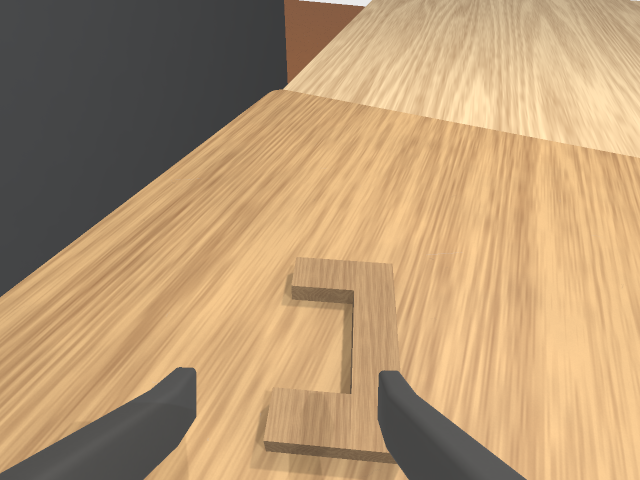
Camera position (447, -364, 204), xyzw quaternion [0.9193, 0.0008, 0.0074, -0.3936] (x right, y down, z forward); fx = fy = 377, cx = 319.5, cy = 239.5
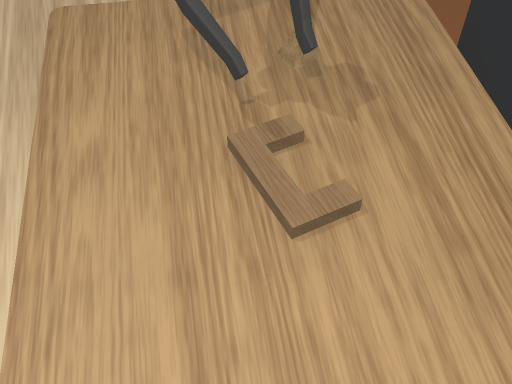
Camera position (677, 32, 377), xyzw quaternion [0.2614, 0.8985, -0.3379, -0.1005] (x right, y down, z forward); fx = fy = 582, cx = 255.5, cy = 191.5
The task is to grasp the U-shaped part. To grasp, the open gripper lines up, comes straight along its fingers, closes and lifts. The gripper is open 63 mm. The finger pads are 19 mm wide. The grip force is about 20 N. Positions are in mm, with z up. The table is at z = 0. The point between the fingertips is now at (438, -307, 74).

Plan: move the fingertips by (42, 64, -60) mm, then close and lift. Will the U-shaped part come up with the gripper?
Yes.

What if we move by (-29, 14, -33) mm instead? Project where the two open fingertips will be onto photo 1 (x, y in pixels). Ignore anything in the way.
(152, 395) and (298, 397)

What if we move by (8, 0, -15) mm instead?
(227, 411) and (395, 414)

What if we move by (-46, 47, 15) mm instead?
(102, 264) and (256, 267)

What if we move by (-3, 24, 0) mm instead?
(203, 334) and (364, 337)
